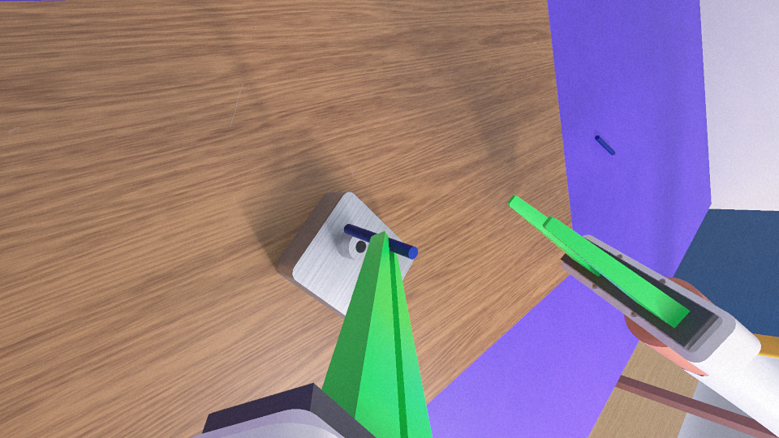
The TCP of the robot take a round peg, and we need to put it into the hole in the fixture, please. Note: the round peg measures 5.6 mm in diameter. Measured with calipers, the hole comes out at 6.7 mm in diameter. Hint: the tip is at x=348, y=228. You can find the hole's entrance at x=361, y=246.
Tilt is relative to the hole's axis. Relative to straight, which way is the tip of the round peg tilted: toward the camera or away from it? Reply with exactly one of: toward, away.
toward
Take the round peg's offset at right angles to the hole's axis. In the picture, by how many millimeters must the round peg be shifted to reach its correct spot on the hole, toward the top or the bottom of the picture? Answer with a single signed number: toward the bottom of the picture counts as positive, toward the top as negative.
+8 mm
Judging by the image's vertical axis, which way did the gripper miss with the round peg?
Up
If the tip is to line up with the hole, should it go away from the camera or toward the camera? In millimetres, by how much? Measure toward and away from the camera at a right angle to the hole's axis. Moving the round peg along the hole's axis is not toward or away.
away, 11 mm
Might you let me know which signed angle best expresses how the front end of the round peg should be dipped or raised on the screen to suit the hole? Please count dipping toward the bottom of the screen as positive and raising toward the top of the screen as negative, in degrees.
+7°
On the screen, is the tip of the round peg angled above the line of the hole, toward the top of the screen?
Yes
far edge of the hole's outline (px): x=366, y=247
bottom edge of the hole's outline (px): x=359, y=252
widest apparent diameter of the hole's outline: 13 px
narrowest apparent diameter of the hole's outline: 10 px
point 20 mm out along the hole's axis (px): x=384, y=251
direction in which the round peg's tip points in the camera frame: [-0.64, -0.20, 0.74]
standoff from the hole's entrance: 2 mm
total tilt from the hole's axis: 8°
